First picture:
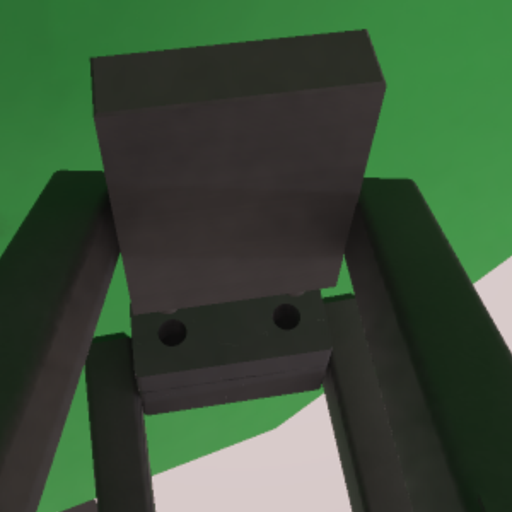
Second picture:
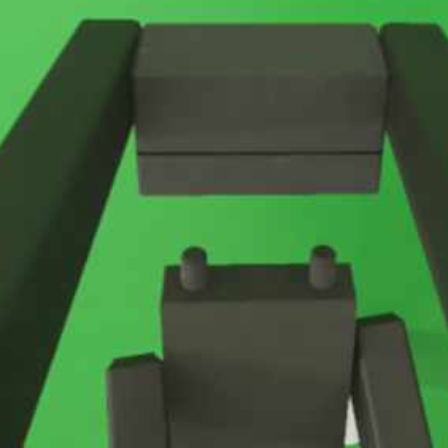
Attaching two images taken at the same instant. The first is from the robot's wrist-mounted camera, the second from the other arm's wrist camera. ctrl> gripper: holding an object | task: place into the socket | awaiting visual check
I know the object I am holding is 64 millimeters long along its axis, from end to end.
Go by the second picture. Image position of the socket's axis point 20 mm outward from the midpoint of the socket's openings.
[256, 248]
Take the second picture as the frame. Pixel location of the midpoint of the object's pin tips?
[258, 252]
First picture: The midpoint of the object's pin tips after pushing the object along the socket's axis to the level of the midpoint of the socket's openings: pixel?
[230, 335]
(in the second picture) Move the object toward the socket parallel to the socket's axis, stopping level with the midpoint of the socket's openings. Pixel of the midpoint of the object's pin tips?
[260, 171]
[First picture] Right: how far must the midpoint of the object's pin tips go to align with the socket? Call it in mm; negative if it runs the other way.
-0.1
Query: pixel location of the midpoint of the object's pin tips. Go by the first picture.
[231, 294]
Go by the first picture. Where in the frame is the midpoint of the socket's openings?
[229, 324]
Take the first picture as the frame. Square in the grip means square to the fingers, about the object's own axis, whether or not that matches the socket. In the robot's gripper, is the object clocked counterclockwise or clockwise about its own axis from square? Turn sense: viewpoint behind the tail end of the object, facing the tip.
counterclockwise
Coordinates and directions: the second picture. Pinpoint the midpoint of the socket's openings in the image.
[258, 163]
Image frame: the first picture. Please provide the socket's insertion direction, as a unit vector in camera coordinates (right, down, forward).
[-0.02, 0.62, 0.79]
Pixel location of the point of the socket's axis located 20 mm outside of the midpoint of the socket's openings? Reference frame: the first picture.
[231, 280]
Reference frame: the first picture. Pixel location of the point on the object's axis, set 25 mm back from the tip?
[233, 226]
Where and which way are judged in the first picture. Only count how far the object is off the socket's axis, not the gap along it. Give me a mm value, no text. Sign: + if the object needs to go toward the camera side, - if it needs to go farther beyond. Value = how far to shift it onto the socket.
-2.3
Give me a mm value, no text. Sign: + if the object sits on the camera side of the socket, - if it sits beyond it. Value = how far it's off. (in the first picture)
2.3
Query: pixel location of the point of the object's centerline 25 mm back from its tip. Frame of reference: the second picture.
[257, 348]
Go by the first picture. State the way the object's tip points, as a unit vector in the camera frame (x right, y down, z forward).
[-0.02, 0.61, 0.79]
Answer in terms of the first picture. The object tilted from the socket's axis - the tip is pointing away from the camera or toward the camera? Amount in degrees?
0°
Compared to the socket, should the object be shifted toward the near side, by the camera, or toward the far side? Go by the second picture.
Toward the far side, 2.3 mm.
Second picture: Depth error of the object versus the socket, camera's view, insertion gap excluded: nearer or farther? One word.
nearer
